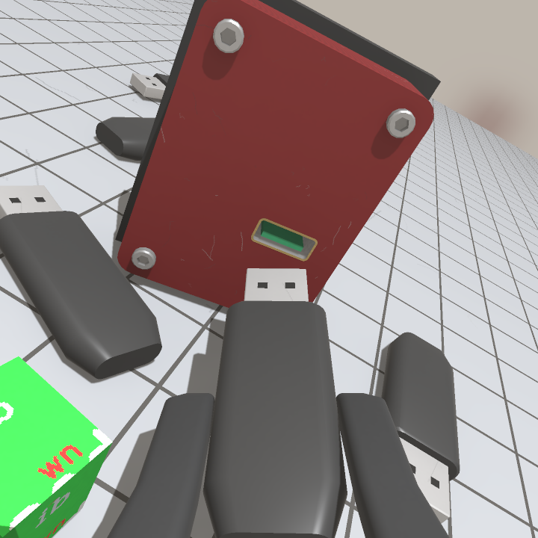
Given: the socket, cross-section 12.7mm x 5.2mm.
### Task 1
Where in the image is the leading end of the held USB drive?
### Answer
(276, 276)
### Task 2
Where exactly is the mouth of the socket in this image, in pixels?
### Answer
(284, 240)
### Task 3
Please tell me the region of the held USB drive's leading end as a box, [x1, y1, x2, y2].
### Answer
[246, 267, 306, 285]
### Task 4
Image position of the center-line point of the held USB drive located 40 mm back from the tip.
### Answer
(275, 454)
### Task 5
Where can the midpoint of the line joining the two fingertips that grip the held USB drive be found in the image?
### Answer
(275, 402)
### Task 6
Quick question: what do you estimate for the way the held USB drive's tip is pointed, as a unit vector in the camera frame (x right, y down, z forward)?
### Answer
[0.02, -0.59, 0.80]
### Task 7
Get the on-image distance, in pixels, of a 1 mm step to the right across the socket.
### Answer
4.7
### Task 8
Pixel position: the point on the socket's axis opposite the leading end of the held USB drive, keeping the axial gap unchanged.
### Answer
(285, 259)
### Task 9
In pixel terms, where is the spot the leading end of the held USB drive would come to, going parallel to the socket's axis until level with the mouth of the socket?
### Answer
(275, 257)
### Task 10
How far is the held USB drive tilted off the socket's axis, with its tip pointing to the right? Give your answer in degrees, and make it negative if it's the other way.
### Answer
1
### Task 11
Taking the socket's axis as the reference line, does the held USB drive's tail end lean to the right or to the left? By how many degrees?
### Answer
left, 1°
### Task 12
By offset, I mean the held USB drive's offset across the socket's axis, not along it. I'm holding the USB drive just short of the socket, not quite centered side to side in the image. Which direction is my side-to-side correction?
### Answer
Rightward.
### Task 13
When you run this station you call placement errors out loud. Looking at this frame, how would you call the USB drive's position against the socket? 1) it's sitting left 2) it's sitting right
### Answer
1
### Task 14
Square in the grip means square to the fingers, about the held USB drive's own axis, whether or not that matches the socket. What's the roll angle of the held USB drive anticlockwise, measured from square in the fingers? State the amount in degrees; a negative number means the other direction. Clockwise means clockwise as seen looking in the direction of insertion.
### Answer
0
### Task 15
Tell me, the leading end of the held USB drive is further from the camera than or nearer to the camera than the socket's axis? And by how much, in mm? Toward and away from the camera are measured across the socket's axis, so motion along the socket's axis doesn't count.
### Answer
further, 4.2 mm
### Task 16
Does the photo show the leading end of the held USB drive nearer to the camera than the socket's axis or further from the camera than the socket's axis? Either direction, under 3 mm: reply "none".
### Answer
further
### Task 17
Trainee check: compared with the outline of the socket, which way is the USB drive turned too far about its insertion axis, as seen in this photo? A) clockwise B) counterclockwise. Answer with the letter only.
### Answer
B
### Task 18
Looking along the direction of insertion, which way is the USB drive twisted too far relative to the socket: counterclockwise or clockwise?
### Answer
counterclockwise
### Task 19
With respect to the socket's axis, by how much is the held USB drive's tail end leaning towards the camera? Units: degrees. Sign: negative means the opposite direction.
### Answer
-2
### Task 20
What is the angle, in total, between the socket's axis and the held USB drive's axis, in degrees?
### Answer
2°
